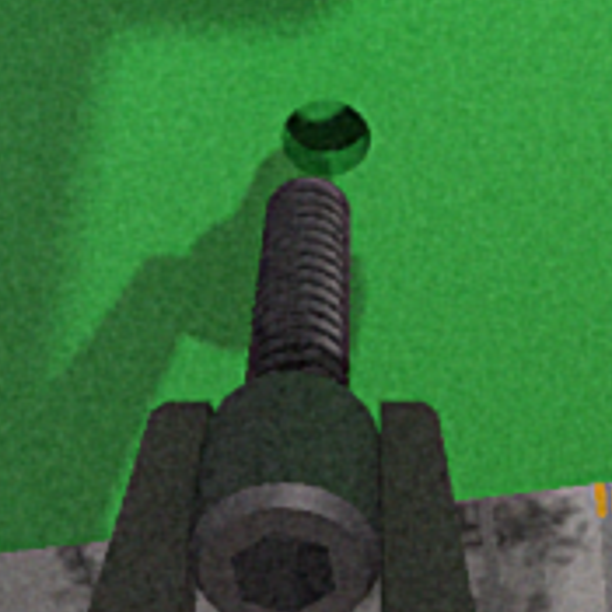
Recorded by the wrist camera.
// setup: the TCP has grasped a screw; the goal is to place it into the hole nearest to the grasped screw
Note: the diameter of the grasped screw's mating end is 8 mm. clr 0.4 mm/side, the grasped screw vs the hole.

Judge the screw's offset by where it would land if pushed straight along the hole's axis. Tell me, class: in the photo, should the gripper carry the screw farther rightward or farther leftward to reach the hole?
It should carry it farther rightward.
